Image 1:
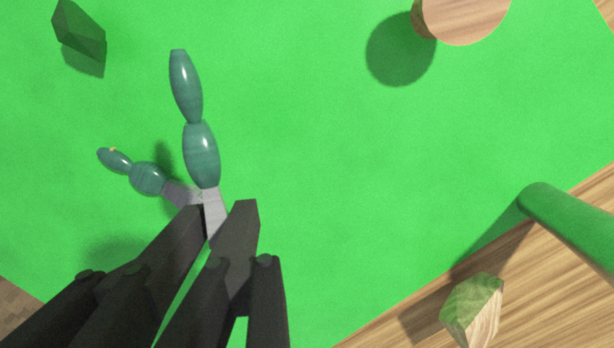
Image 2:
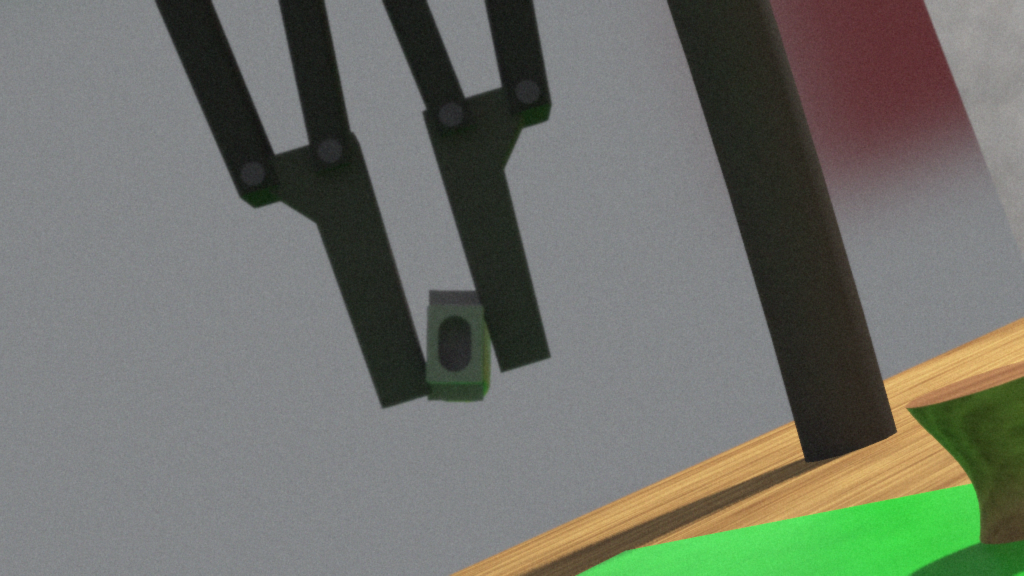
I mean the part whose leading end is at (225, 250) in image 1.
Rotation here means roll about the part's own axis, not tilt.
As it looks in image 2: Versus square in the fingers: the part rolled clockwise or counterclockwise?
clockwise
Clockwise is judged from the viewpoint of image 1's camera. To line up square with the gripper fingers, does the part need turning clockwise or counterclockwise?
clockwise
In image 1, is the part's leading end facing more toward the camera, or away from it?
away
